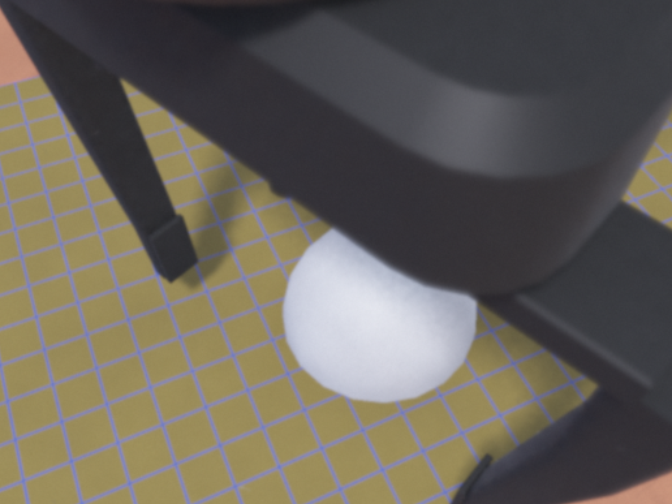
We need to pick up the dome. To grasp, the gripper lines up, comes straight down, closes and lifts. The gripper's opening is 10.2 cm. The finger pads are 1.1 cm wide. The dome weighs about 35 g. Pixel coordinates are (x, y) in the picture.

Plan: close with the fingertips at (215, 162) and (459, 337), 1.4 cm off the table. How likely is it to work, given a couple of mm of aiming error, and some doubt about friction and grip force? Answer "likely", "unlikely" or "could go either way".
could go either way
